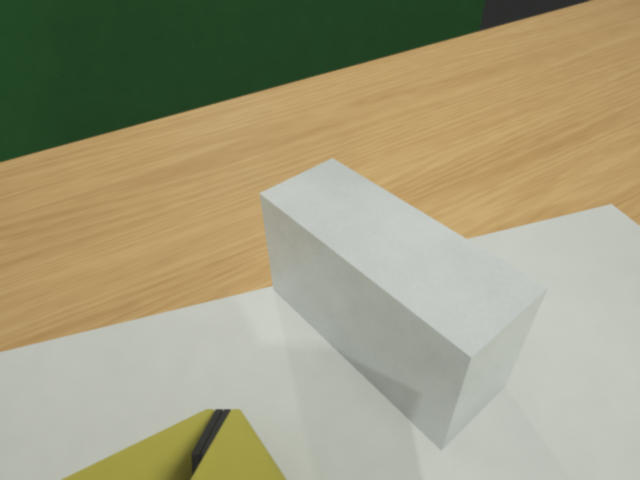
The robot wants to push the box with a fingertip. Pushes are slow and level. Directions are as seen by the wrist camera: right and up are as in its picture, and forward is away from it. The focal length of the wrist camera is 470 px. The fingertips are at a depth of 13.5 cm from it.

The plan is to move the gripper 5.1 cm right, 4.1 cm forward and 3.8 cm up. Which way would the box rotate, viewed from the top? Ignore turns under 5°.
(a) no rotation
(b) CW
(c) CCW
b

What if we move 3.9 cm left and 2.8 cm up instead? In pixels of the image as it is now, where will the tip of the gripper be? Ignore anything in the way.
(87, 331)

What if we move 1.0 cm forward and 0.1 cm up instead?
(229, 409)

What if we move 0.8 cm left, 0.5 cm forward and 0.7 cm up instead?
(200, 395)
